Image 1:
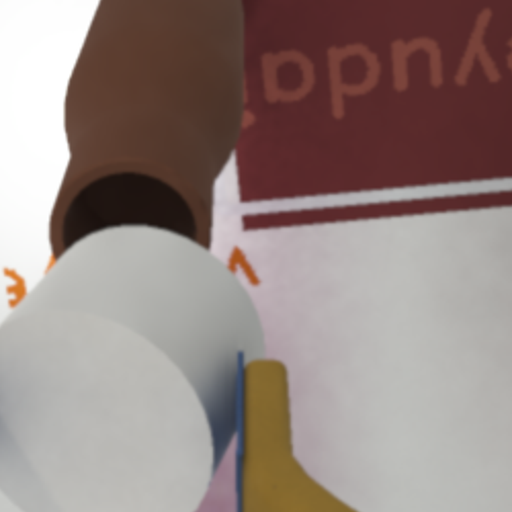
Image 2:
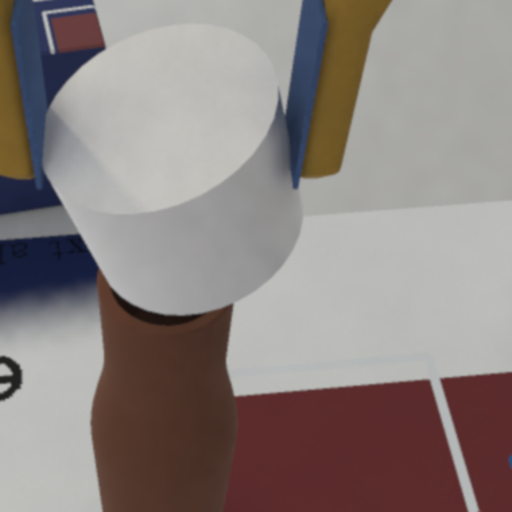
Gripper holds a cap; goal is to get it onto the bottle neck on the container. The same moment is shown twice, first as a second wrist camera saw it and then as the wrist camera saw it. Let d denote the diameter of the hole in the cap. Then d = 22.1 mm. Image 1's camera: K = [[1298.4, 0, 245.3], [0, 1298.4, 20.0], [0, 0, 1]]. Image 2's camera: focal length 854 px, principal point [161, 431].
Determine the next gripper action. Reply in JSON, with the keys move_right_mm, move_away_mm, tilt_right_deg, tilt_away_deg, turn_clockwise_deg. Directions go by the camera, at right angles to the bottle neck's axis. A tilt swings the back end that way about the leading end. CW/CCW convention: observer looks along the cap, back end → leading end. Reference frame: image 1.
{"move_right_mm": -4.4, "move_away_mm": -3.7, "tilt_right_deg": 16, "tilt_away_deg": -4, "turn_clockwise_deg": 0}
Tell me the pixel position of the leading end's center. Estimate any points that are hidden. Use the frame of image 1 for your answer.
[152, 333]
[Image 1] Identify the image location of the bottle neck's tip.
[129, 234]
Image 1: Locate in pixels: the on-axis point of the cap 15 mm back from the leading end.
[100, 408]
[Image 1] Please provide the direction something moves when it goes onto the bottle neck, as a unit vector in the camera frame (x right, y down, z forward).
[0.00, -0.28, 0.96]
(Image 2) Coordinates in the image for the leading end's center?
[197, 226]
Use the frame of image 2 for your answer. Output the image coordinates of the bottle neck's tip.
[166, 278]
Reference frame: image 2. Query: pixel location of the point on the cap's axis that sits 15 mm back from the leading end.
[164, 141]
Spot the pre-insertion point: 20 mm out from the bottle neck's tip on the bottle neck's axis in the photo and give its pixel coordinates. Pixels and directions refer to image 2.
[168, 178]
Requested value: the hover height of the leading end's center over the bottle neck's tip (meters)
0.016 m
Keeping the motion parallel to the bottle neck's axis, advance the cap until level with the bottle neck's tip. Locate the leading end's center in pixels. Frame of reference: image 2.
[192, 302]
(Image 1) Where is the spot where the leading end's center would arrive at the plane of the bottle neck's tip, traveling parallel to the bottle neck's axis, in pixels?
[160, 266]
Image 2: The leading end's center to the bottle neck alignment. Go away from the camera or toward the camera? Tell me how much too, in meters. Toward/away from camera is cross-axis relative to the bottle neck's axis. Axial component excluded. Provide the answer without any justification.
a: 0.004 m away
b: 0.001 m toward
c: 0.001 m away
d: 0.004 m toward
a
